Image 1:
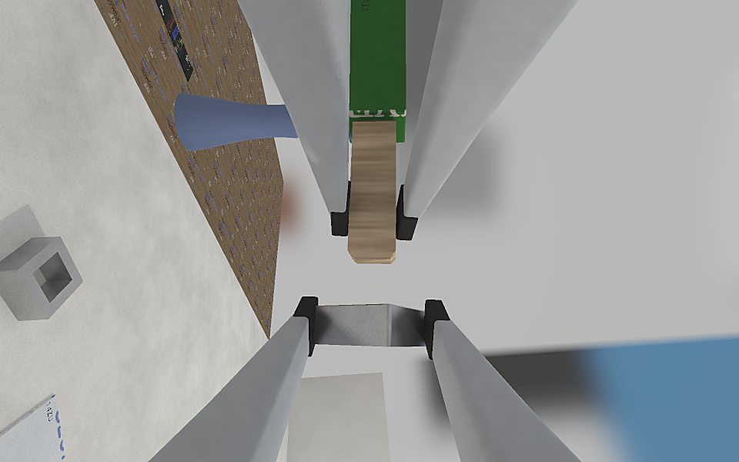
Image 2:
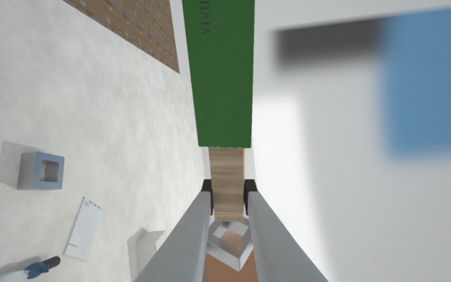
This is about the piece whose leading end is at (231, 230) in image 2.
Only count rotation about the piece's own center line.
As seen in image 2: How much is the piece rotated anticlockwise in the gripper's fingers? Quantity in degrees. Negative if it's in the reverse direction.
-30
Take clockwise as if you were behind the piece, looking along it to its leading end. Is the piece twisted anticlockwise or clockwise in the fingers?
anticlockwise
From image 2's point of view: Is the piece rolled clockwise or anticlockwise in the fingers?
clockwise
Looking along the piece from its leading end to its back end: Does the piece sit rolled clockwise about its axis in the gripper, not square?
yes
